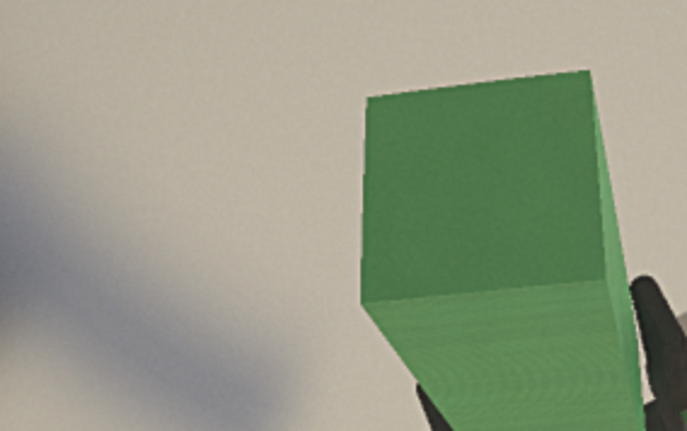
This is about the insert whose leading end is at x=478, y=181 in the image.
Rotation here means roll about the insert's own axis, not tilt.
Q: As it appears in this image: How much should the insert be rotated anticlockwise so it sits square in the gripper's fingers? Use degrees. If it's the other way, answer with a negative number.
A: +21
